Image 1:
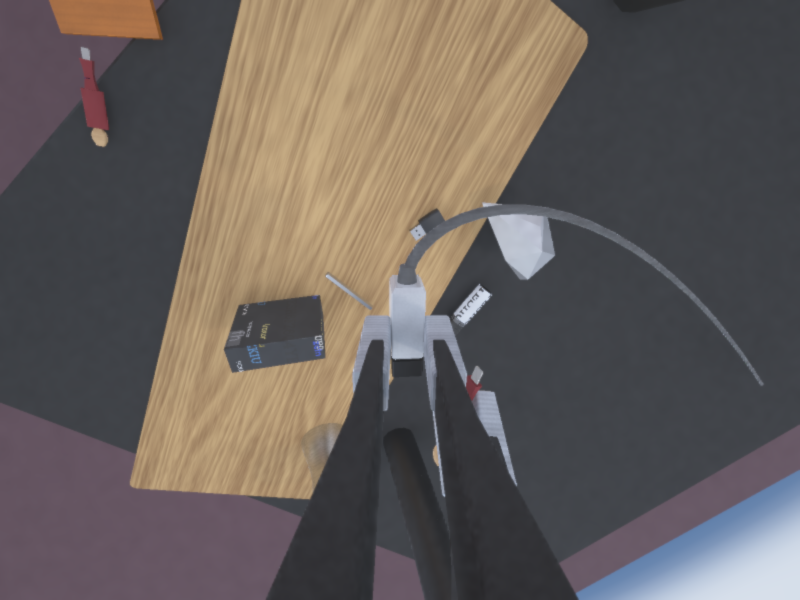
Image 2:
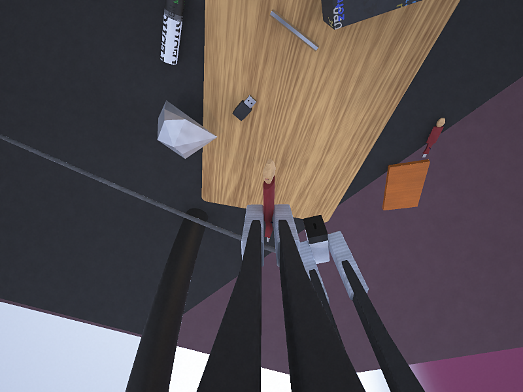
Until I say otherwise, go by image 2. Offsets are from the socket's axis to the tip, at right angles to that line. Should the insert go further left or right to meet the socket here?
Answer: right
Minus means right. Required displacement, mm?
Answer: -31 mm
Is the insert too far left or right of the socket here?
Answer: left
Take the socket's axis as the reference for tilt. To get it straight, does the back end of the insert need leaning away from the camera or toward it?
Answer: Toward the camera
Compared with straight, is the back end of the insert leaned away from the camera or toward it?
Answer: Away from the camera
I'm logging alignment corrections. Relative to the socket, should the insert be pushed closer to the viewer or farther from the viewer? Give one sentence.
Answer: It should be pushed farther from the viewer.
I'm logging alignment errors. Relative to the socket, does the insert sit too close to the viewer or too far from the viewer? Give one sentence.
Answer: It sits too close to the viewer.
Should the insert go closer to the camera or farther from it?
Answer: Farther
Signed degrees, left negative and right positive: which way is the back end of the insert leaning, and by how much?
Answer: +14°
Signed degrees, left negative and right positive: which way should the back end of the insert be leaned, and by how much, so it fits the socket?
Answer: -14°
